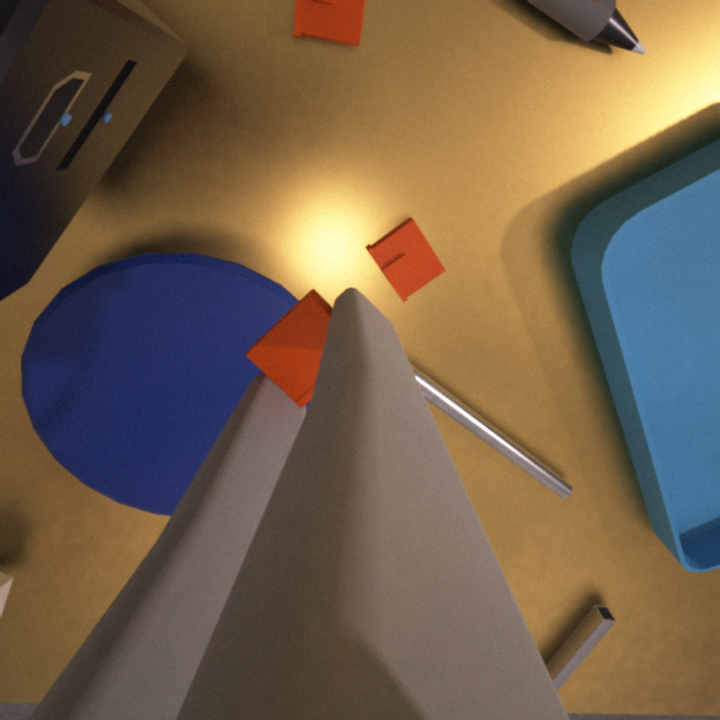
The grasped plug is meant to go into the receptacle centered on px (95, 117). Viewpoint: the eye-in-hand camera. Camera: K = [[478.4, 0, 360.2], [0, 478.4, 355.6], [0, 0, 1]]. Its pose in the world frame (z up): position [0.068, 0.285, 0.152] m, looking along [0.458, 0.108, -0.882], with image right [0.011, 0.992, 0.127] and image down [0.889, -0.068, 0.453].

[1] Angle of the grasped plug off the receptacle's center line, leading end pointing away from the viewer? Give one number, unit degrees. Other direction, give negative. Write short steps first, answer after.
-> If it were straight, the grasped plug would be seen about 103° from end-on
It's seen about 92° from end-on
Its back end leans 103 - 92 = 11° toward the viewer, so its leading end points away from the viewer
Answer: 11
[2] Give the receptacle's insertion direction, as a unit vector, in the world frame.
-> [-0.69, -0.72, 0.00]
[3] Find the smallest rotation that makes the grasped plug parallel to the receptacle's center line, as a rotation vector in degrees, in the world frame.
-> [-9, 9, 4]
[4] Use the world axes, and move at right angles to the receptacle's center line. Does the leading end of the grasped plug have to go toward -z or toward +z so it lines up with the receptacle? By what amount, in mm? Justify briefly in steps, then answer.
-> Move toward the bottom of the picture ≈ -9.8 mm, along [0.69, -0.66, 0.28]
Move away from the viewer ≈ -11.7 mm, along [0.21, -0.20, -0.96]
z: -9.8 × 0.28 + -11.7 × -0.96 = 8.5 mm
Answer: 8.5 mm +z
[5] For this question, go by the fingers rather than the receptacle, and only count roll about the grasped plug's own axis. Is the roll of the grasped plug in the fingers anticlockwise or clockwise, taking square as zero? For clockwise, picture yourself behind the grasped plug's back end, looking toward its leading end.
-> Anticlockwise
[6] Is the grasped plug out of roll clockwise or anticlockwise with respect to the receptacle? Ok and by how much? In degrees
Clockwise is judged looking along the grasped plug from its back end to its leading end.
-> 9° anticlockwise
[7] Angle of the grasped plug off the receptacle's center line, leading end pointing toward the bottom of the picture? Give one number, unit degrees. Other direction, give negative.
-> -7
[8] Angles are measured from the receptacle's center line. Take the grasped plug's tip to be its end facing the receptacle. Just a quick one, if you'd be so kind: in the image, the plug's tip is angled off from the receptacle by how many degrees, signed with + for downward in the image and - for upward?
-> -7°
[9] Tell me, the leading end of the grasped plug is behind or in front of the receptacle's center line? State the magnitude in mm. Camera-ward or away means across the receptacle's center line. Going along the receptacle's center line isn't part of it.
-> 11.7 mm behind
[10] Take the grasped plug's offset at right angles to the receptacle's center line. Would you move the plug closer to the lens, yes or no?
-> Yes
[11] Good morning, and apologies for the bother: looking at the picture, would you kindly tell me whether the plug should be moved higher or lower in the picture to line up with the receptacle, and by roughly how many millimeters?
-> Higher, by 9.8 mm
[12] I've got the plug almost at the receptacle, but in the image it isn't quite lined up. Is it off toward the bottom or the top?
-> bottom
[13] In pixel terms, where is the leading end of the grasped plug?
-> (278, 321)
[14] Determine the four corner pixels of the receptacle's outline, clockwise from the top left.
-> (128, 59), (137, 62), (67, 168), (54, 171)
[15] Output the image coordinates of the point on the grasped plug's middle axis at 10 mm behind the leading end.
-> (307, 350)
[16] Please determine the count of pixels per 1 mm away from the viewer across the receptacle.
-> 1.7
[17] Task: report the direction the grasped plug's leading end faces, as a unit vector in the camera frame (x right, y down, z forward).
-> [-0.69, -0.70, -0.21]
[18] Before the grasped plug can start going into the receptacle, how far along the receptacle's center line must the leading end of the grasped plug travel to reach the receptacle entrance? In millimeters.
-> 50.3 mm
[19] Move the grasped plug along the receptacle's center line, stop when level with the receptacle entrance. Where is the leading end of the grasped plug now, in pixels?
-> (76, 169)
